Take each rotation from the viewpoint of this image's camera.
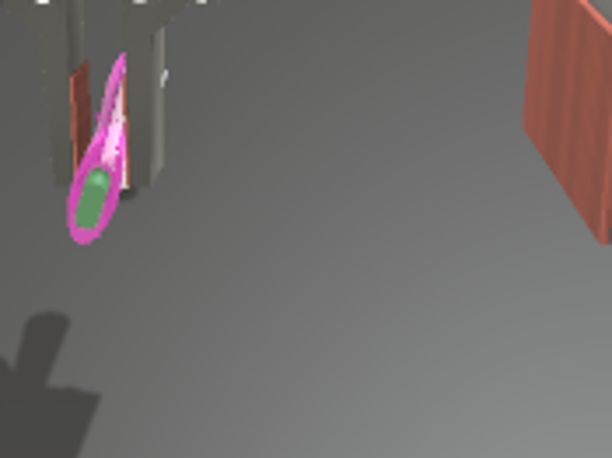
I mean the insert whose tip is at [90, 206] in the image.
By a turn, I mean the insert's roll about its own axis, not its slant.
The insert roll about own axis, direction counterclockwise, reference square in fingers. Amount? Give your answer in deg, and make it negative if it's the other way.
-19
